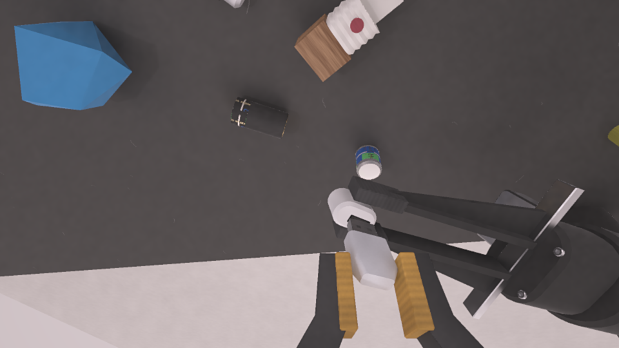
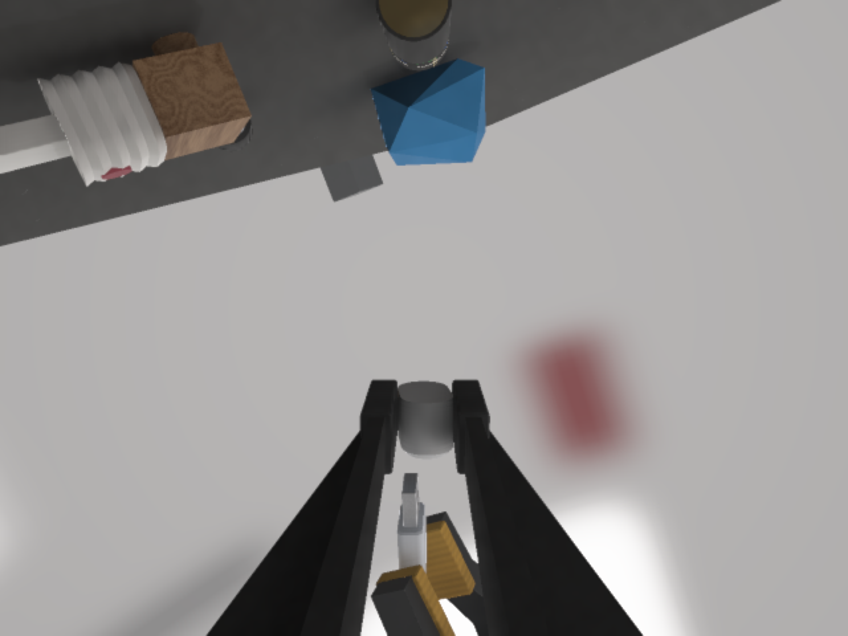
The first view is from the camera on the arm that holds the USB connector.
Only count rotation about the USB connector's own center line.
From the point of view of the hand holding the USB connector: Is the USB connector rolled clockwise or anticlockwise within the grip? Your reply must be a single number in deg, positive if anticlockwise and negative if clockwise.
-17
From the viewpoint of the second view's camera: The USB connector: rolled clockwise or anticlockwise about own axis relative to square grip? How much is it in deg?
Anticlockwise, 17 deg
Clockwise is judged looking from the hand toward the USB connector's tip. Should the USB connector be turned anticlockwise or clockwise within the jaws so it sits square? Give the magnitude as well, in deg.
Anticlockwise, 17 deg
